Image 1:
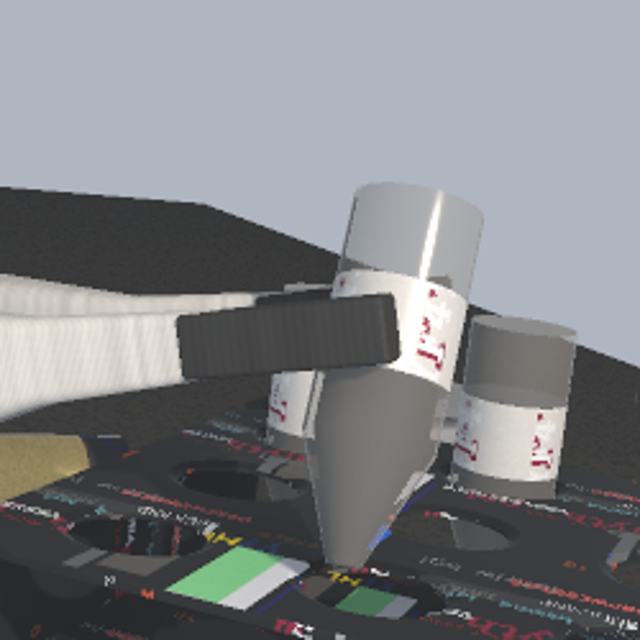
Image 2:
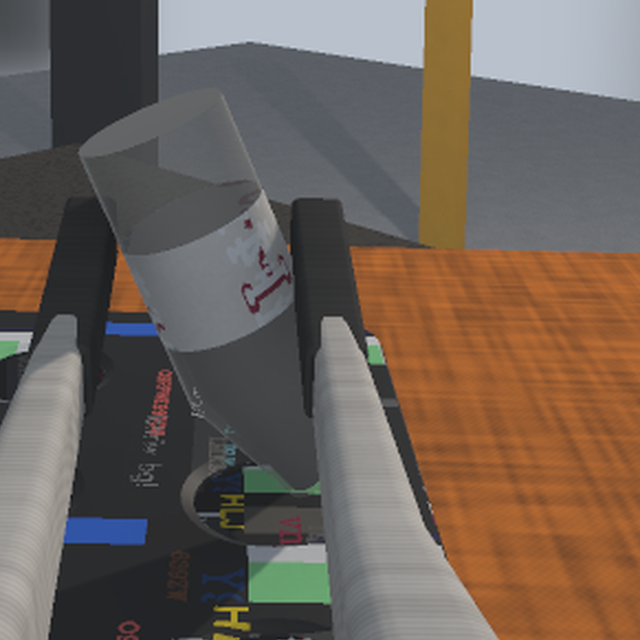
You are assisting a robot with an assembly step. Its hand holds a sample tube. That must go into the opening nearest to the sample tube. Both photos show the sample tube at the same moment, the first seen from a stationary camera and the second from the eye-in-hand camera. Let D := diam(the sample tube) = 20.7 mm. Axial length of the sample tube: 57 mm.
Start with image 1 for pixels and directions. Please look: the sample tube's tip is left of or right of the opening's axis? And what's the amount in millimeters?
left, 5.1 mm
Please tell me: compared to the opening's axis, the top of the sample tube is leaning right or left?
right
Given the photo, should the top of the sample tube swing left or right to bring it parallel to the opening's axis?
left
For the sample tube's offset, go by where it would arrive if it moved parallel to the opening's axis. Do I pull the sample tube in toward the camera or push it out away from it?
Push it out away from the camera, 3.7 mm.
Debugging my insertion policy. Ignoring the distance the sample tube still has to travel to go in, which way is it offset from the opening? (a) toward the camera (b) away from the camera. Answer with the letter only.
a
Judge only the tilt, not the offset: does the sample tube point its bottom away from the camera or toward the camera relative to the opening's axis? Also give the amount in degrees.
toward, 22 degrees
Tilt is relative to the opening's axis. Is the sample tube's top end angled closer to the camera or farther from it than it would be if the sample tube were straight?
It's angled farther from the camera.
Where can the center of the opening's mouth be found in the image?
[374, 586]
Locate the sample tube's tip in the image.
[342, 565]
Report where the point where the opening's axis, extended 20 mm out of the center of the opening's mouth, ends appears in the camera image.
[391, 457]
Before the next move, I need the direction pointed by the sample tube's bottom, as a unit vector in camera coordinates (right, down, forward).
[-0.22, 0.94, -0.25]
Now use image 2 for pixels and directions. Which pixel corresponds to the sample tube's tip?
[307, 485]
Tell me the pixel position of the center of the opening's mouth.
[270, 495]
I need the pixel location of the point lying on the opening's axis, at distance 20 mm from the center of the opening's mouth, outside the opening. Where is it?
[272, 363]
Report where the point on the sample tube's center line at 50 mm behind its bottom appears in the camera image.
[169, 167]
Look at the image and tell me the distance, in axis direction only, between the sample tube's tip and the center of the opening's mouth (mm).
3.8 mm
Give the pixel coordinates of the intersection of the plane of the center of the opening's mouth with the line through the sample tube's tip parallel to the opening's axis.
[307, 510]
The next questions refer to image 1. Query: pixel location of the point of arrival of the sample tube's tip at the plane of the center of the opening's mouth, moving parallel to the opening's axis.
[339, 589]
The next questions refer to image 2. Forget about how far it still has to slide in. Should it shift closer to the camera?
No
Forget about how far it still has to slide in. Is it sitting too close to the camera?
Yes
